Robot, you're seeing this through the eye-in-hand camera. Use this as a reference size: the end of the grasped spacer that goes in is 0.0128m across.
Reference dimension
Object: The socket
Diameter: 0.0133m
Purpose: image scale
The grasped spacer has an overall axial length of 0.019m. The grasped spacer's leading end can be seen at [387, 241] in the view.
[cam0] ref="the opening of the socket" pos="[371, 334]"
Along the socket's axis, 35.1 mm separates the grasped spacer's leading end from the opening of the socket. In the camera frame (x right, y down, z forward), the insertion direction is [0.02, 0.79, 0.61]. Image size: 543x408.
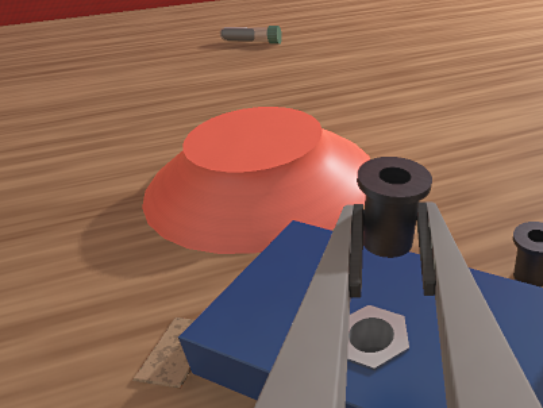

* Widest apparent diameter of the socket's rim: 45 px
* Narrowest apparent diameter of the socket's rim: 35 px
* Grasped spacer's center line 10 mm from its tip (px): [391, 208]
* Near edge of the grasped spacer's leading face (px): [388, 257]
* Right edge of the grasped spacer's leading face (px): [412, 242]
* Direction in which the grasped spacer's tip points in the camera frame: [-0.09, 0.79, 0.60]
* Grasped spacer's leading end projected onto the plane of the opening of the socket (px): [390, 334]
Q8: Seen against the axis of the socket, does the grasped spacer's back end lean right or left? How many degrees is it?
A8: 7° right
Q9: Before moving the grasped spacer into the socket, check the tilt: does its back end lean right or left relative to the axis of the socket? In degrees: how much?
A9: 7° right
